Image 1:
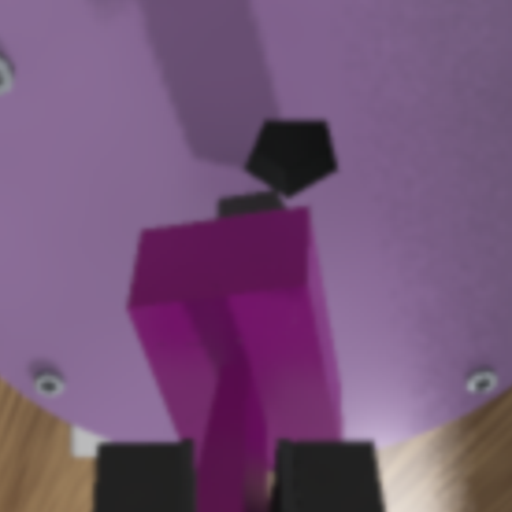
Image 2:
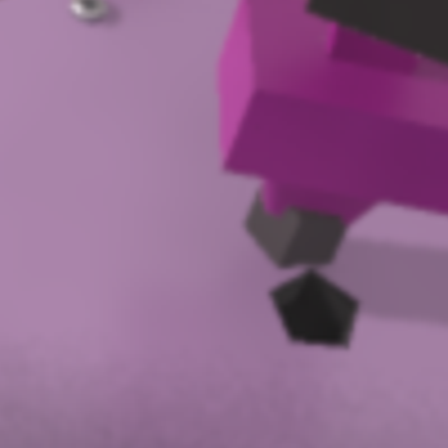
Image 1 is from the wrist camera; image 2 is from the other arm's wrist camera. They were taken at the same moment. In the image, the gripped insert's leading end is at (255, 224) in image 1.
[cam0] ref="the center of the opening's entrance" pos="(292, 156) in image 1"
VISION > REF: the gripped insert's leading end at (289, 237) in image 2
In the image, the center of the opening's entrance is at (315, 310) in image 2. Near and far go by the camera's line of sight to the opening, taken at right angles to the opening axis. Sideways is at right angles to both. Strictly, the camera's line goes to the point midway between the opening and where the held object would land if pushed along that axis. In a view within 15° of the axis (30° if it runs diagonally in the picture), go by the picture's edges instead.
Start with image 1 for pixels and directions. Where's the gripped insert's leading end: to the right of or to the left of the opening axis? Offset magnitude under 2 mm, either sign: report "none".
left

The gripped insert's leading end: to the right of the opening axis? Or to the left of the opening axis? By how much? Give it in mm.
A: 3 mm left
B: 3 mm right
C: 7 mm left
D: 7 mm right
C

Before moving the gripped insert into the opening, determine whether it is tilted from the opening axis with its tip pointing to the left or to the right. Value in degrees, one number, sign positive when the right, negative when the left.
5

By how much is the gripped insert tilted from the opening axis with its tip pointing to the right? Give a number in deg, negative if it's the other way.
5

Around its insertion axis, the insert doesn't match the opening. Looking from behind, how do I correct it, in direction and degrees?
Clockwise by 14°

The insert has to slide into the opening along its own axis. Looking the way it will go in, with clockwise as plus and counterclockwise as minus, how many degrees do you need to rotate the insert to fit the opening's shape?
+14°

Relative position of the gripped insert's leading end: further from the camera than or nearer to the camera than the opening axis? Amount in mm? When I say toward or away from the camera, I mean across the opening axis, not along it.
7 mm further

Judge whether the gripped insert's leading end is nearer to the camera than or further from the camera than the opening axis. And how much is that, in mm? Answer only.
7 mm further
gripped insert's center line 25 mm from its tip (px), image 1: (247, 339)
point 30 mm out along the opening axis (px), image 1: (309, 289)
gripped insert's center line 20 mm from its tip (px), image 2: (333, 139)
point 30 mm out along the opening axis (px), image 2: (384, 179)
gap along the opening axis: 7 mm
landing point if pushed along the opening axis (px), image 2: (276, 264)
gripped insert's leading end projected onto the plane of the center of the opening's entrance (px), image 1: (252, 198)

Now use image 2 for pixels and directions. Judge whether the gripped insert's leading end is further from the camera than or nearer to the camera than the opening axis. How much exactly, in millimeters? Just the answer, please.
4 mm further

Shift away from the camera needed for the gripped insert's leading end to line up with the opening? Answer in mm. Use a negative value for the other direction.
-4

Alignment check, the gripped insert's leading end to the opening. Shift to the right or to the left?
right

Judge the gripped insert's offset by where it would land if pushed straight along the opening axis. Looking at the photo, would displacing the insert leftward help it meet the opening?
No
